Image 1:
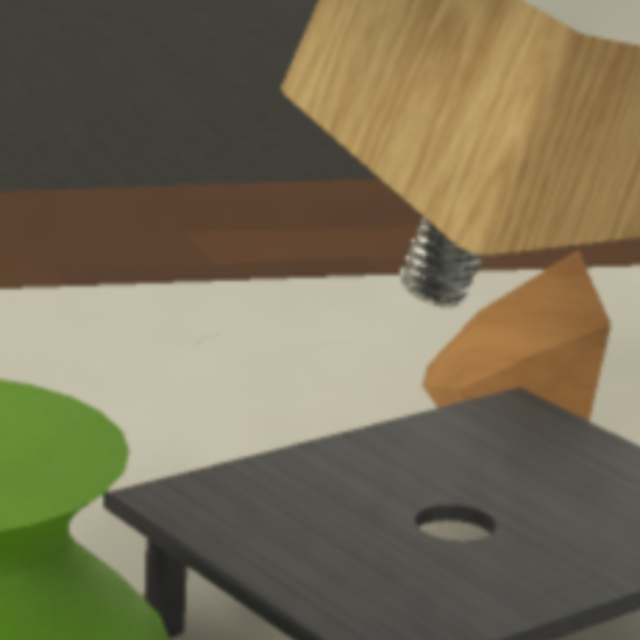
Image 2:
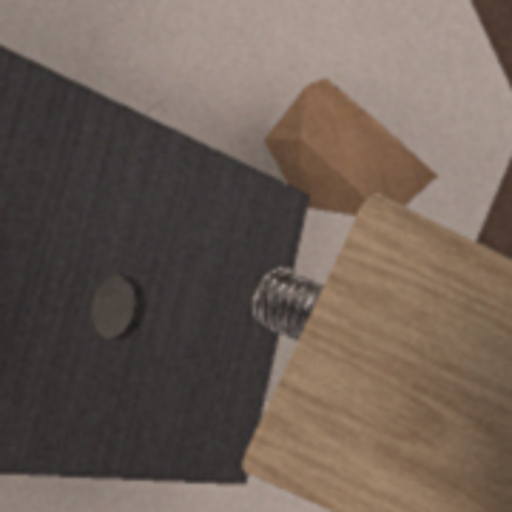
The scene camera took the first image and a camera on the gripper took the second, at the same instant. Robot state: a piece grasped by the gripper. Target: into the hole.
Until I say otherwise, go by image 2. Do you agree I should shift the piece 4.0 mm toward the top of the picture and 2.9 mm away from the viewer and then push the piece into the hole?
Not yet. That move goes the wrong way. Swing the piece's back end 17° toward the top of the picture and 4° toward the viewer, pivoting on its tip. Move the piece 4.0 mm toward the bottom of the picture and 2.9 mm away from the viewer. Then push it straight in.
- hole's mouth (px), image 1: x=455, y=522
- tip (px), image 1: x=432, y=288
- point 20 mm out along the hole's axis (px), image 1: x=470, y=360
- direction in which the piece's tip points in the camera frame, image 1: [-0.31, 0.82, 0.49]
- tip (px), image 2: x=272, y=294
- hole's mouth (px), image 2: x=119, y=307
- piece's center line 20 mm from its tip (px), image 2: x=398, y=355
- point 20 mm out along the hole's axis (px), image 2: x=233, y=320
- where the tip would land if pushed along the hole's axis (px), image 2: x=107, y=277
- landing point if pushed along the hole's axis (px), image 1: x=413, y=517
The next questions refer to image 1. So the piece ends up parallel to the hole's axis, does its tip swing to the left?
no
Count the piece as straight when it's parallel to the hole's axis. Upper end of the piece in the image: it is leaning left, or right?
right
